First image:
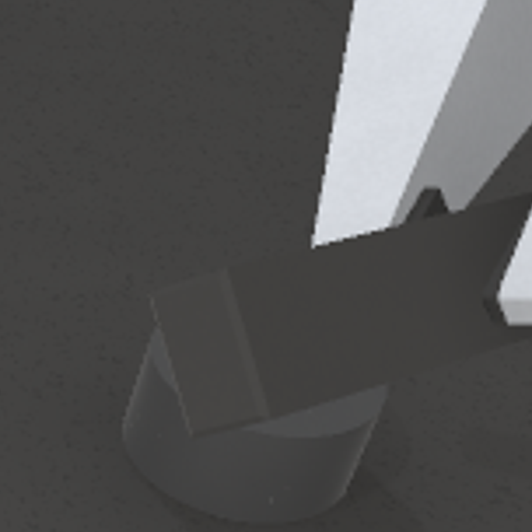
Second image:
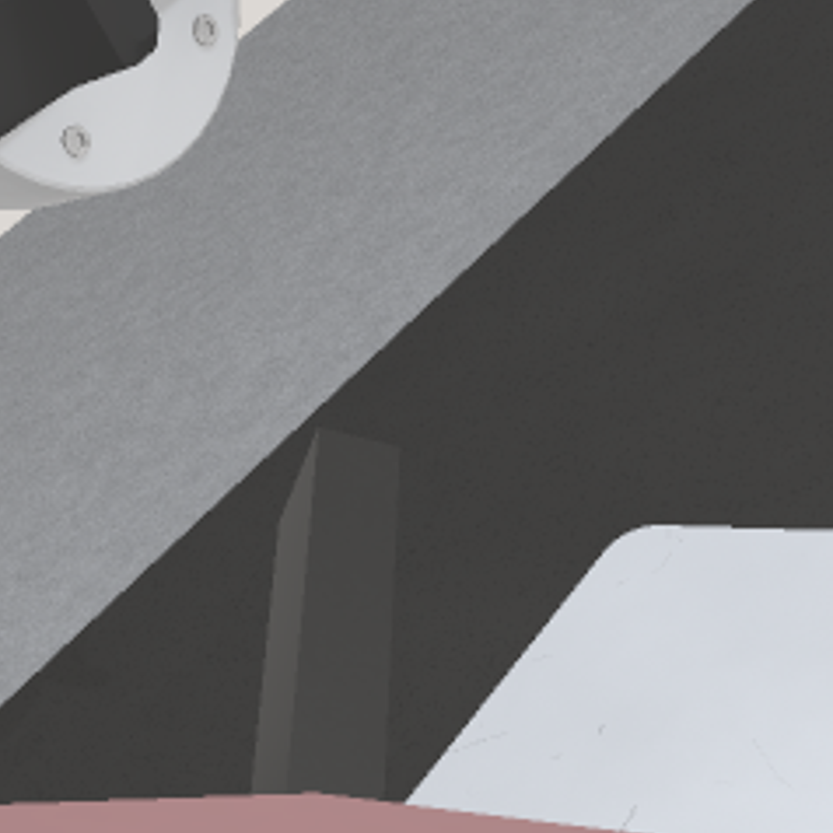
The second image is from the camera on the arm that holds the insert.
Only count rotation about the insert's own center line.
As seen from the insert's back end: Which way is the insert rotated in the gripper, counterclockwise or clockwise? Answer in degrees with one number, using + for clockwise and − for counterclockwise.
+15.4

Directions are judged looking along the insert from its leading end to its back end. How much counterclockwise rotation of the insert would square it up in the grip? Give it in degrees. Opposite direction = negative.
-15.4

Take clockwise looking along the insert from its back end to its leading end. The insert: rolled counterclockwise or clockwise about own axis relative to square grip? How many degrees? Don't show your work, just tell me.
clockwise, 15.4°
